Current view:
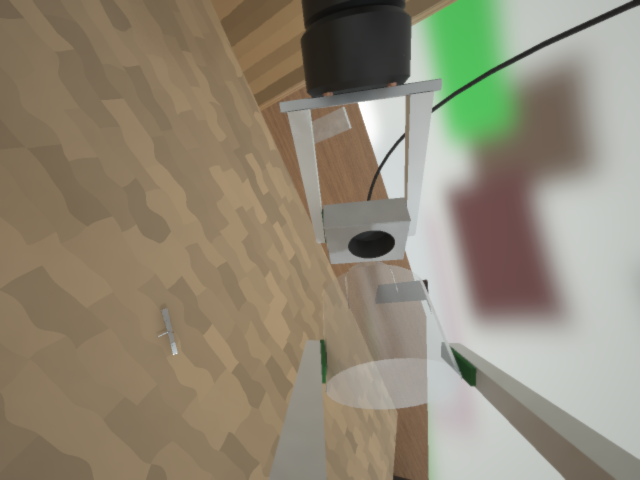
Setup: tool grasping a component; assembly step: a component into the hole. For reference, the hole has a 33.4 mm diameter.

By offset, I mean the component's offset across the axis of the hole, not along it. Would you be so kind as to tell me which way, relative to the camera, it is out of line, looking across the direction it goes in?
Toward the camera
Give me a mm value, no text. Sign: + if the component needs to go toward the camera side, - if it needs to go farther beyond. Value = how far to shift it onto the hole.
-8.7
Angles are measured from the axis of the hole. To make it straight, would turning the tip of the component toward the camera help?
Yes
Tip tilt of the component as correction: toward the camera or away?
As correction, the tip should be tilted 9.8° toward the camera.
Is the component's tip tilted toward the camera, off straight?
No.
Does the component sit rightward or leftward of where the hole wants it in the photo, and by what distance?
Leftward, 4.7 mm
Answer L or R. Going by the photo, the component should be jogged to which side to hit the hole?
R
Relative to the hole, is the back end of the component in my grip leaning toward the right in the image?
Yes
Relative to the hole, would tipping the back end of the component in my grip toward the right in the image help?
No
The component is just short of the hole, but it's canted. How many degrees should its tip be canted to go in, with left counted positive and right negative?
-3.6°
